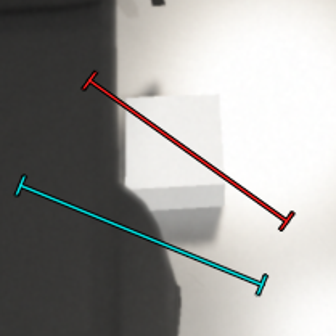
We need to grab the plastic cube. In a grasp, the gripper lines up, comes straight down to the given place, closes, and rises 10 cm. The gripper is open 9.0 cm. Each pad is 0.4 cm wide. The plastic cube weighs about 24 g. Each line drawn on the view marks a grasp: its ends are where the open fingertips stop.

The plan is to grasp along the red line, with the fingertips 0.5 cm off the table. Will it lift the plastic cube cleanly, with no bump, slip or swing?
No.
